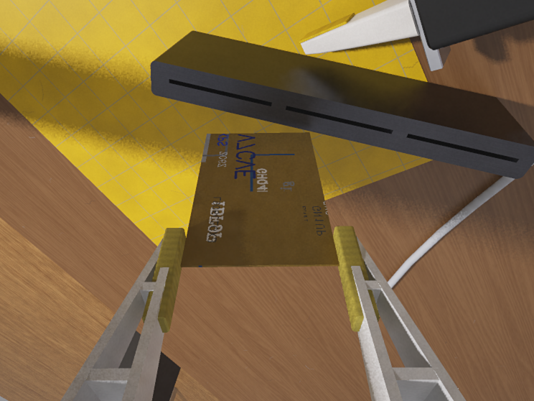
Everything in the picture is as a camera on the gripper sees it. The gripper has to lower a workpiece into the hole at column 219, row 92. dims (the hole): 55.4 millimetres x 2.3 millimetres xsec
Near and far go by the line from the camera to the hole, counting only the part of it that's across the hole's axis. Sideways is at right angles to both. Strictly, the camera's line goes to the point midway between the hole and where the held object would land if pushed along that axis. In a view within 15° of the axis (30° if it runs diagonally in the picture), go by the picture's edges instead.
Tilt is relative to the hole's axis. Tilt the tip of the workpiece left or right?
Right
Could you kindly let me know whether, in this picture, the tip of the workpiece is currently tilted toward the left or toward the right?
The tip is tilted toward the left.
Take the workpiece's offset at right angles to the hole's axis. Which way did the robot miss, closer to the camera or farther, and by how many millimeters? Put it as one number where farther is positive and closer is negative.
+6.5 mm
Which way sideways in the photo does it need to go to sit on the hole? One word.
left
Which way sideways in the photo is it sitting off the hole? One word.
right
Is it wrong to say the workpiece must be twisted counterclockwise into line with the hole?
Yes
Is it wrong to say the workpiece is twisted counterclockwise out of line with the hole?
No
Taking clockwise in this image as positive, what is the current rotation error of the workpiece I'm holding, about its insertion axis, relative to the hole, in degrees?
-10°
